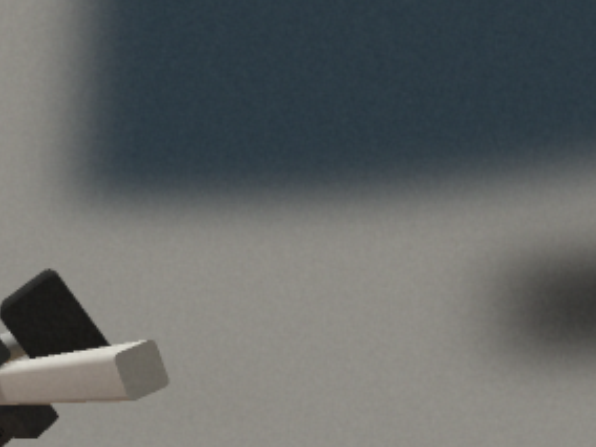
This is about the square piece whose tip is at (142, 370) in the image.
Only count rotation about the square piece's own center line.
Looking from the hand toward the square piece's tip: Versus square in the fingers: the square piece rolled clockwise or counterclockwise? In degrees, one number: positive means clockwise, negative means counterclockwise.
-18
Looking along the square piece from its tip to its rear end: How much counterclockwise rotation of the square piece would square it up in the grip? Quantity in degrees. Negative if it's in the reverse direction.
18
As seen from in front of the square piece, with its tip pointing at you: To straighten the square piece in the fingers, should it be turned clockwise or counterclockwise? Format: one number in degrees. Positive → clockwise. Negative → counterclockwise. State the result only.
-18
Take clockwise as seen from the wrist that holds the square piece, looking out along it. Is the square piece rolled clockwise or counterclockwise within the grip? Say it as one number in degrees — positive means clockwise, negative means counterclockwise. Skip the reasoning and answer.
-18
